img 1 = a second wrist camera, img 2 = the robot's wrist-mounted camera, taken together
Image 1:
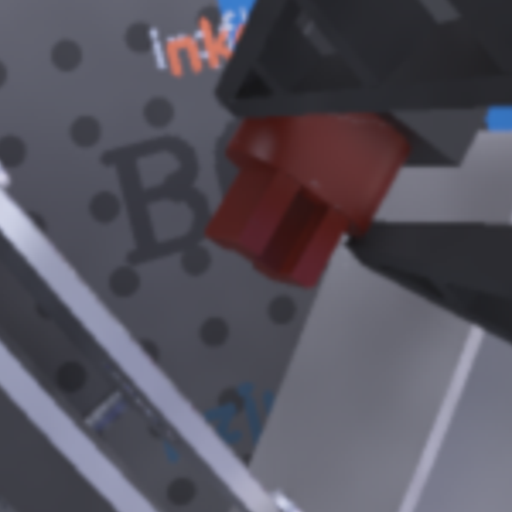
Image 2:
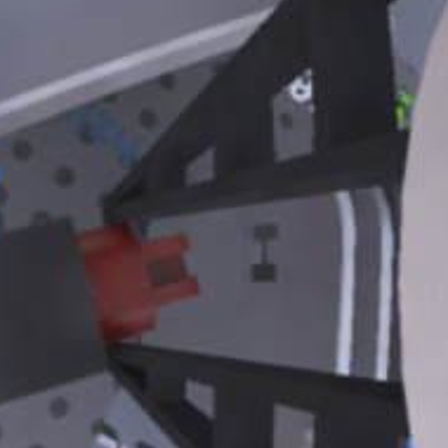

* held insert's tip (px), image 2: (180, 264)
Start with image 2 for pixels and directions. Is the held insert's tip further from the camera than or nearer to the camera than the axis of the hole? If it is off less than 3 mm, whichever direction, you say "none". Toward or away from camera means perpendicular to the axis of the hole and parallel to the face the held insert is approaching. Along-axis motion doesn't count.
none
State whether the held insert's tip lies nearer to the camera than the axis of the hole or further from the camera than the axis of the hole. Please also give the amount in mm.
1.9 mm nearer
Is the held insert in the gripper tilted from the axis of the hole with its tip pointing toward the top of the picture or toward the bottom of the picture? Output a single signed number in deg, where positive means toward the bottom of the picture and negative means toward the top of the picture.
-17
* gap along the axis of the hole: 22.0 mm
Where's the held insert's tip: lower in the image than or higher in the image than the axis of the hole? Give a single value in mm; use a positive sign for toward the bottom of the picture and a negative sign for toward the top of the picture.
+4.0
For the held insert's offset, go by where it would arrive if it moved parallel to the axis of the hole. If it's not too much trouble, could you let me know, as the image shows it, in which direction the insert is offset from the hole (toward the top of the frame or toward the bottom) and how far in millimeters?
Toward the bottom of the frame, 4.0 mm
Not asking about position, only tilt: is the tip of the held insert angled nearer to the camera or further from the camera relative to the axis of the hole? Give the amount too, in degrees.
1° nearer
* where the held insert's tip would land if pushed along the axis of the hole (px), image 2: (262, 269)
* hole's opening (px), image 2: (258, 252)
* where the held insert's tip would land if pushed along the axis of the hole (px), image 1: (140, 367)
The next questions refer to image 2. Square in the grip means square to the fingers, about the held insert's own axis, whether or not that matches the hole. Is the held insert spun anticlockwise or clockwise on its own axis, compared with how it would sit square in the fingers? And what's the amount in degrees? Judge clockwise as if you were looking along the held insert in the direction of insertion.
2° anticlockwise
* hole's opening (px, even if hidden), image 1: (156, 386)
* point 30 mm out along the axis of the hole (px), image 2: (144, 242)
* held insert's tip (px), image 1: (255, 262)
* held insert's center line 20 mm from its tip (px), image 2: (96, 287)
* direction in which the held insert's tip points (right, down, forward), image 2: [0.92, -0.25, 0.29]
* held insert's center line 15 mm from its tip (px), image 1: (307, 172)
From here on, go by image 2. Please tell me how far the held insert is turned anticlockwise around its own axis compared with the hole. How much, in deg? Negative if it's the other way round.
+2
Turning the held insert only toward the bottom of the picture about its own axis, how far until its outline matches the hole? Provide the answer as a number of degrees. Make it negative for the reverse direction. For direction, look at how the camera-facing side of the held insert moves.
+2
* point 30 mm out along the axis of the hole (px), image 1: (308, 245)
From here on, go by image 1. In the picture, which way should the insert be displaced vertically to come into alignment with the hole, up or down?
Down
